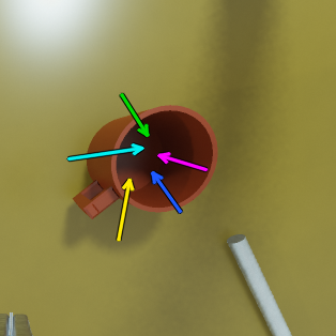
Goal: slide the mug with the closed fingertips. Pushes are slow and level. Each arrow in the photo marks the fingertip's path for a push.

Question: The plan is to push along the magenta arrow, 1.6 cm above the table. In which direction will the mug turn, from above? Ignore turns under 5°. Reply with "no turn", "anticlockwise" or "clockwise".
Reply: anticlockwise
